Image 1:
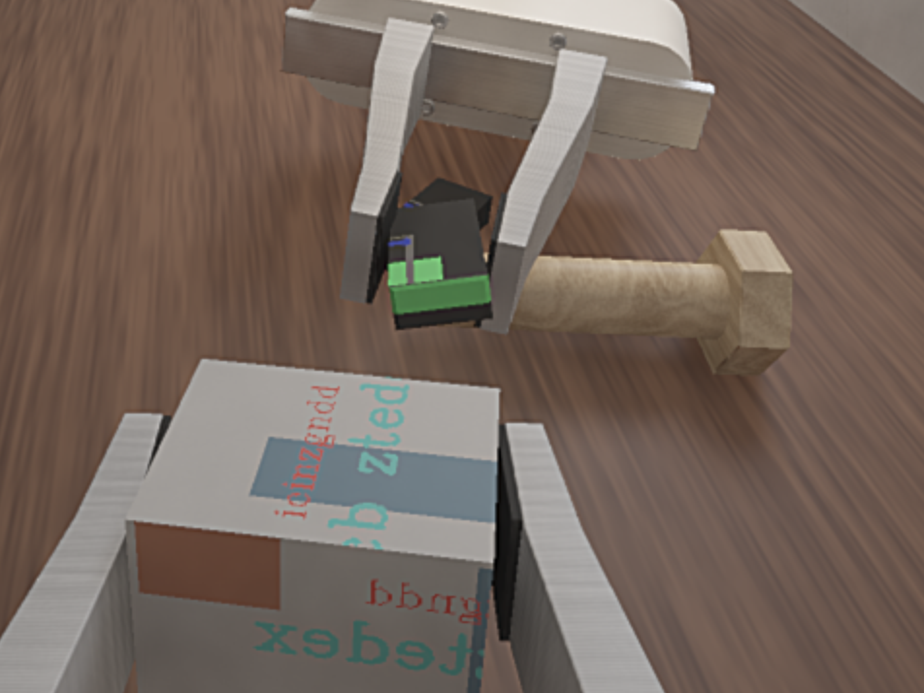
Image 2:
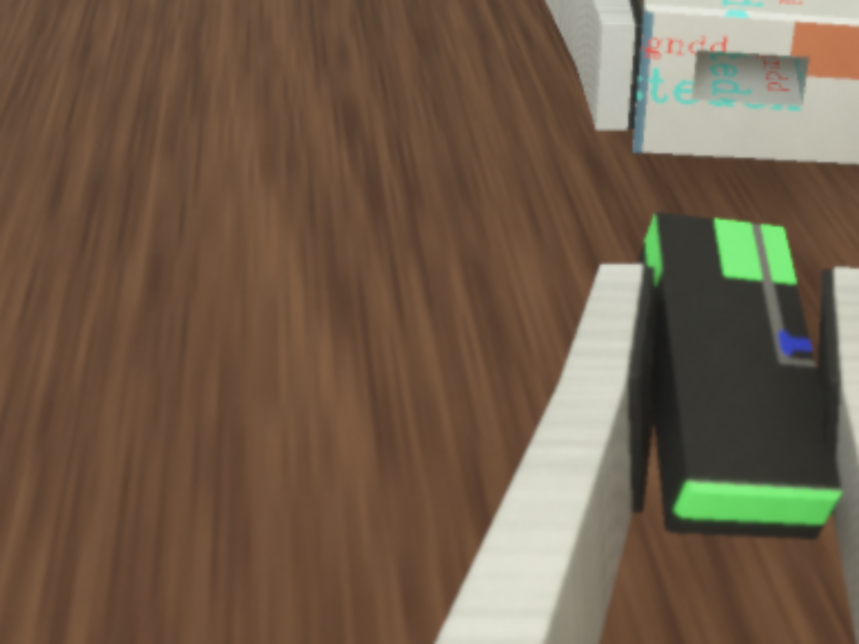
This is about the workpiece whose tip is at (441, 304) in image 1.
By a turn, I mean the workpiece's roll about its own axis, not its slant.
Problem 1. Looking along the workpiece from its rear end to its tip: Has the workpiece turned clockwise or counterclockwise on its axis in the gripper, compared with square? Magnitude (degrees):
Clockwise, 17°

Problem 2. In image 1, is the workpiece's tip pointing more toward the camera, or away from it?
Toward
